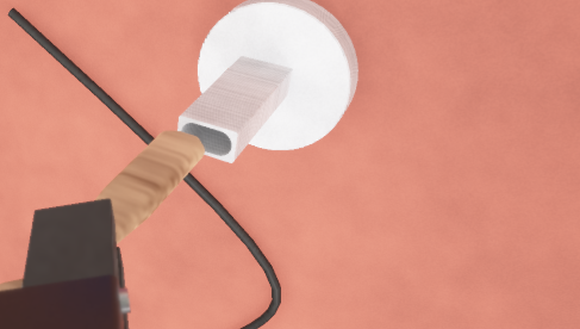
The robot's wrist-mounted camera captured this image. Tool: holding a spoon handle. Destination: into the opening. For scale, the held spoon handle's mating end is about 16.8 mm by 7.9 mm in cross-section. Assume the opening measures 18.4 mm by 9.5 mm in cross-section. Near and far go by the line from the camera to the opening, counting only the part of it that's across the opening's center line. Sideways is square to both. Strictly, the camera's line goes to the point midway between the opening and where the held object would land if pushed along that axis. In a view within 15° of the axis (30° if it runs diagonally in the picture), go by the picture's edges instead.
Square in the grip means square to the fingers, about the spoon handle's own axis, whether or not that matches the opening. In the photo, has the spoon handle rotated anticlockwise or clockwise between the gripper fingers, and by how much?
It has rotated 12° clockwise between the fingers.
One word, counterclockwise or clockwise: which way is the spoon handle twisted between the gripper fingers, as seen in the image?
clockwise
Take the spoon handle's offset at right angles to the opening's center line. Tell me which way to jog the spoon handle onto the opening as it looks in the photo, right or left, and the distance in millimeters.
Right, 4.6 millimeters
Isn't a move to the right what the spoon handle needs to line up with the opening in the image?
Yes
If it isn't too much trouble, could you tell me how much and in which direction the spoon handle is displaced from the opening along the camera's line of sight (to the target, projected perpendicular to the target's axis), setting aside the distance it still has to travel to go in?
3.0 mm away from the camera
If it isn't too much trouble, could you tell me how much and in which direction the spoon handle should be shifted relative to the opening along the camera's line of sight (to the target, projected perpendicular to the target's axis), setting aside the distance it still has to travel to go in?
3.0 mm toward the camera
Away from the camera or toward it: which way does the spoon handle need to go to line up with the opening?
toward
